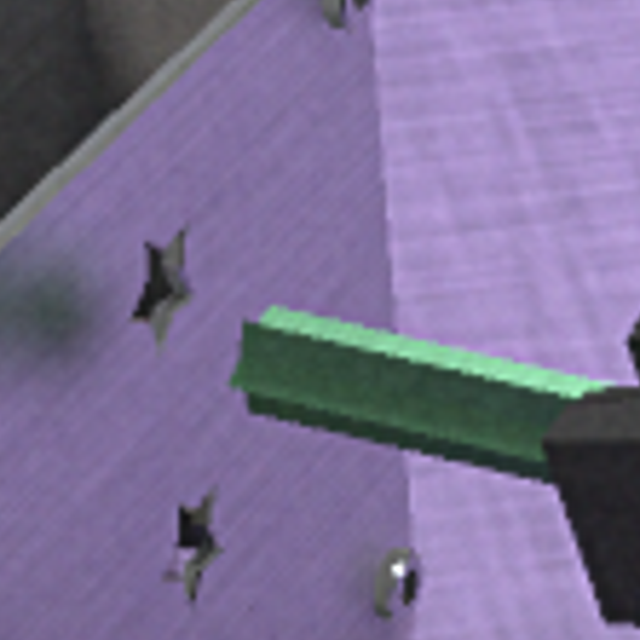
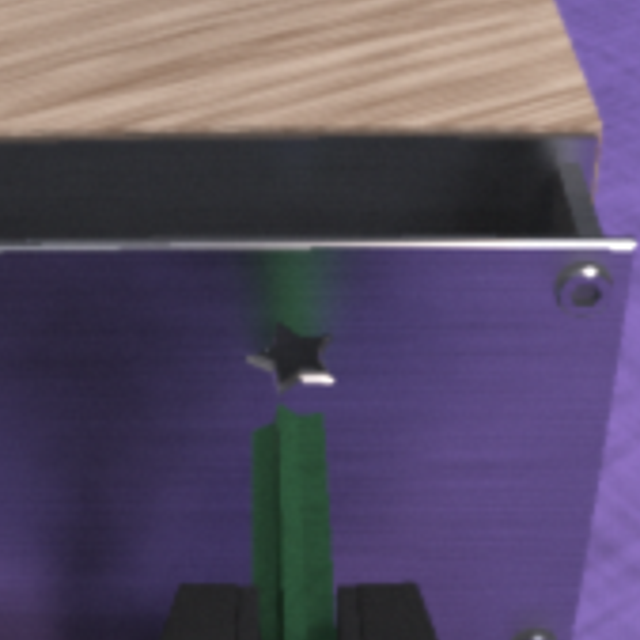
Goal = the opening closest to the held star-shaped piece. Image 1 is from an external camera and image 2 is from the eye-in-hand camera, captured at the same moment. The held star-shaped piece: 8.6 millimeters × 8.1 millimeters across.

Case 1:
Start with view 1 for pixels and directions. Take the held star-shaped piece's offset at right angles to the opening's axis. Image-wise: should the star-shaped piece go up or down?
Up

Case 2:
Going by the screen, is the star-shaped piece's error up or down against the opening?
The error is down on the screen.

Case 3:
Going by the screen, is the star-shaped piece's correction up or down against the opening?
The correction is up on the screen.

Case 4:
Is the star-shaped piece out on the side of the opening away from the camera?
Yes

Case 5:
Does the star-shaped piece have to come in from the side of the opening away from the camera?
Yes

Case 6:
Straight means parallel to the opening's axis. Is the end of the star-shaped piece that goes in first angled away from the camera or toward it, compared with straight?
toward

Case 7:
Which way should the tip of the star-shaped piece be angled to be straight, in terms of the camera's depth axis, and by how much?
Away from the camera, 2°

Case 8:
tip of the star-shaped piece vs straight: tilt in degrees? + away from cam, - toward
-2°
